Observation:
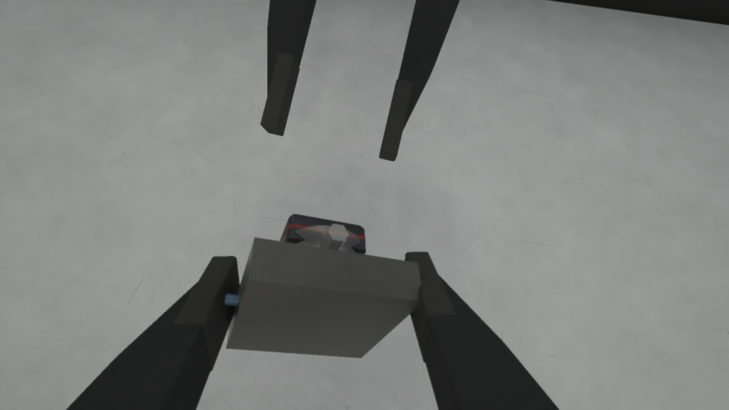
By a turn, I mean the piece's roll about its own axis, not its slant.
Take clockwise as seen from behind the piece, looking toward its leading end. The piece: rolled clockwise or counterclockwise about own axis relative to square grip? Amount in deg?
clockwise, 18.5°
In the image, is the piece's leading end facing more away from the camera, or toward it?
away
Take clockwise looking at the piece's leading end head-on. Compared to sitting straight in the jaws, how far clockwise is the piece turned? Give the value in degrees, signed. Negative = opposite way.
-18.5
